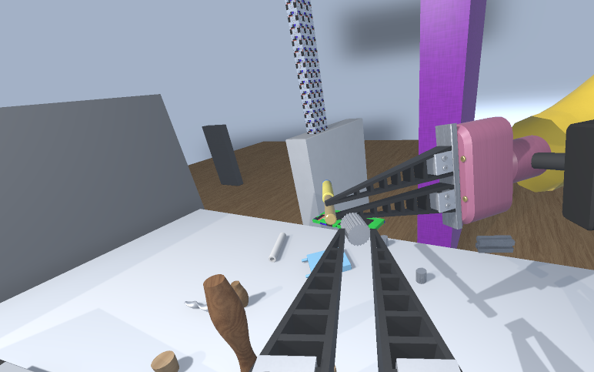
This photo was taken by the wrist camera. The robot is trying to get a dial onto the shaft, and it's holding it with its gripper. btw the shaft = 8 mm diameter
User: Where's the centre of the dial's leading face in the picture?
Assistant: (351, 222)
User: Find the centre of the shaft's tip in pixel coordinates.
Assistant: (330, 219)
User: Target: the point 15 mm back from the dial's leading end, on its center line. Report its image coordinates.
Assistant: (358, 233)
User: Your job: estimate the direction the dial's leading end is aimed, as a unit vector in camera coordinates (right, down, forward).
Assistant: [-0.28, -0.42, 0.86]
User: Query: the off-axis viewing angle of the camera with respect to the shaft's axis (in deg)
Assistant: 17 deg
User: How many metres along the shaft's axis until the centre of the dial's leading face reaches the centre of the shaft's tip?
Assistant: 0.0094 m
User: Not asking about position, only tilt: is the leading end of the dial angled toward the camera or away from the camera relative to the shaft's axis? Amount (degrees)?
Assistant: toward, 10 deg
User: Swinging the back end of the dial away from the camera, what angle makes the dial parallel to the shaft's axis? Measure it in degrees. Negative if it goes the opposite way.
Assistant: -10
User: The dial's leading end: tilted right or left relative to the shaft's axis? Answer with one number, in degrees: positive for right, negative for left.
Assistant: -9
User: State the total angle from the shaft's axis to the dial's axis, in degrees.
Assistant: 13 deg
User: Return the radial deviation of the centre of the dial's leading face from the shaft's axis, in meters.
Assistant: 0.0130 m
